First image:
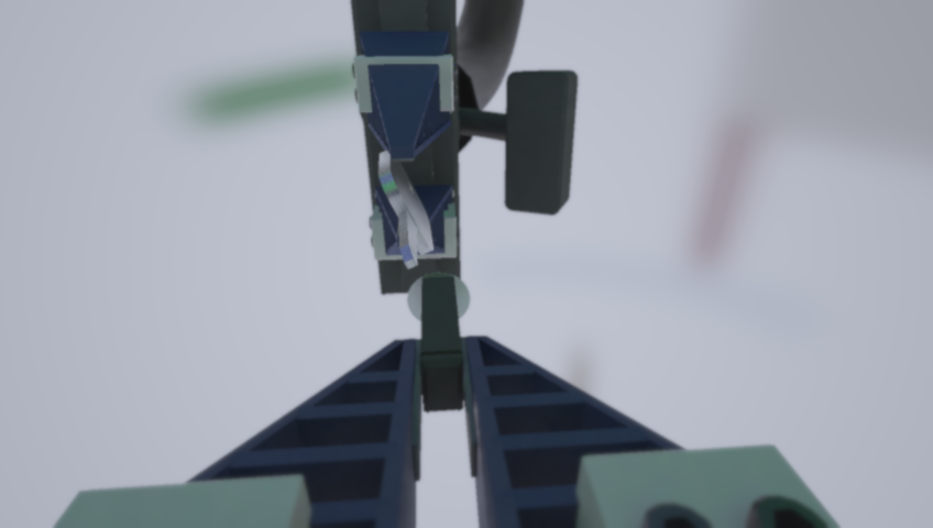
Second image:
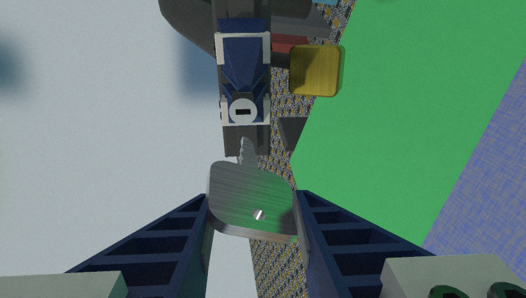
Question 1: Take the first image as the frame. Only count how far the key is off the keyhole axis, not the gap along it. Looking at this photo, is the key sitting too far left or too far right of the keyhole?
It's sitting too far left.

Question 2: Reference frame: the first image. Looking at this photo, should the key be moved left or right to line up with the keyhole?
It should be moved right.

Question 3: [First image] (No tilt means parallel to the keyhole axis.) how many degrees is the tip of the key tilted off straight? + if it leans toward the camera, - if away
-4°

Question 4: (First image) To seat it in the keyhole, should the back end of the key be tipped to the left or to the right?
right

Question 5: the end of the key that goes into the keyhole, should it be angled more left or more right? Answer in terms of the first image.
left

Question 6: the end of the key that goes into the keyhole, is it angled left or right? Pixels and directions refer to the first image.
right
